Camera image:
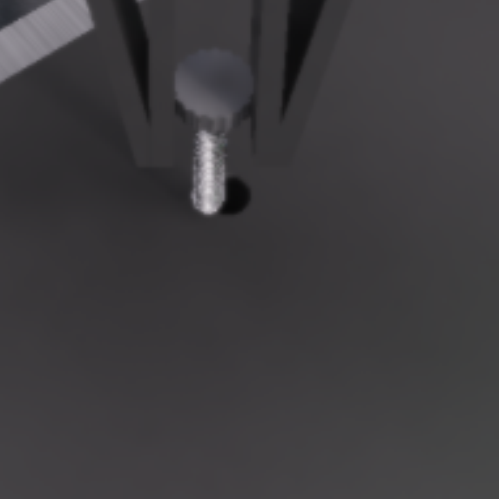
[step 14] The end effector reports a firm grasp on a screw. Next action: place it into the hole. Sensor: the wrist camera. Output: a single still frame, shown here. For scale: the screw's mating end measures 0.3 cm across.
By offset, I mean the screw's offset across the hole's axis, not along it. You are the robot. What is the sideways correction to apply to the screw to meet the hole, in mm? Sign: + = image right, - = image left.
+1.9 mm
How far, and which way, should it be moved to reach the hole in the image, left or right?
1.9 mm right
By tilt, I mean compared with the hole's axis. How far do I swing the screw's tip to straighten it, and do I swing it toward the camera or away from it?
5.0°, away from the camera
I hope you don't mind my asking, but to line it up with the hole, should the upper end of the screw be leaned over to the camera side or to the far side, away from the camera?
Camera side
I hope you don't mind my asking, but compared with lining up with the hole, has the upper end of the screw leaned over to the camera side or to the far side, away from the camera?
Far side
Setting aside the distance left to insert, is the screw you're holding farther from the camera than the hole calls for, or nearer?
Nearer
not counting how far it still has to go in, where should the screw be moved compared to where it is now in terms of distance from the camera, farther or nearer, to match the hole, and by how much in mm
farther, 1.4 mm
